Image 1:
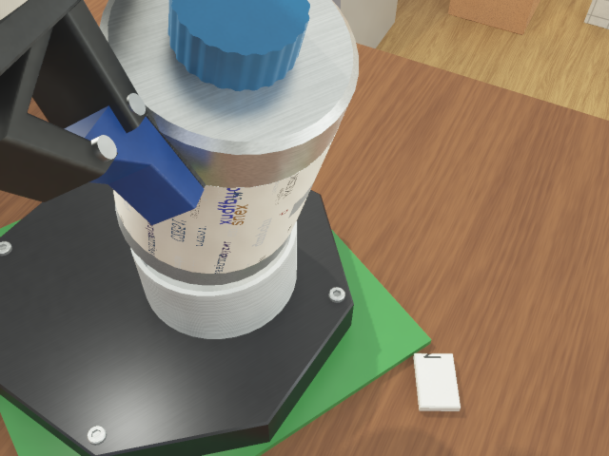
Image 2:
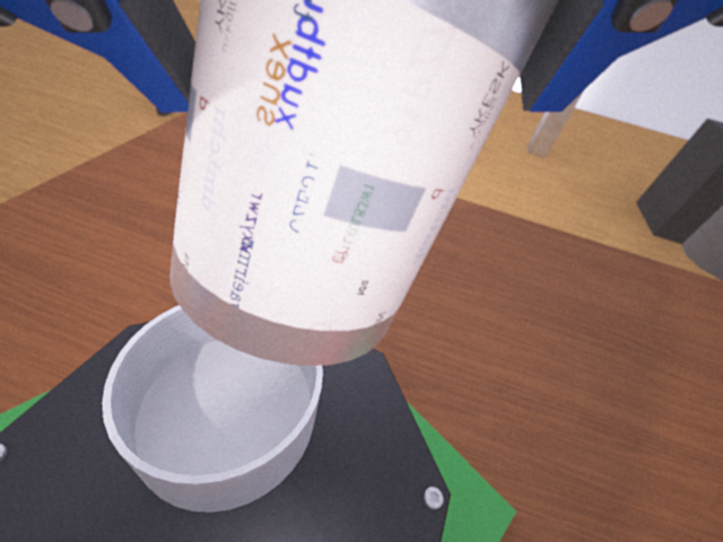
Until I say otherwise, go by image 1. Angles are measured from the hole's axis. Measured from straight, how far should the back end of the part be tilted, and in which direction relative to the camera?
15°, away from the camera

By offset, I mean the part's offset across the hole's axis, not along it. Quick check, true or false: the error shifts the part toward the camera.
True

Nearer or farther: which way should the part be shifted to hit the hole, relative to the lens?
Farther

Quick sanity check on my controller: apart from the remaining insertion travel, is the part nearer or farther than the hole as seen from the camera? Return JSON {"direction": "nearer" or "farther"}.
{"direction": "nearer"}

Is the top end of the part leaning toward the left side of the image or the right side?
Right side

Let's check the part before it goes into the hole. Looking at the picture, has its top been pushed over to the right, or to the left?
Right
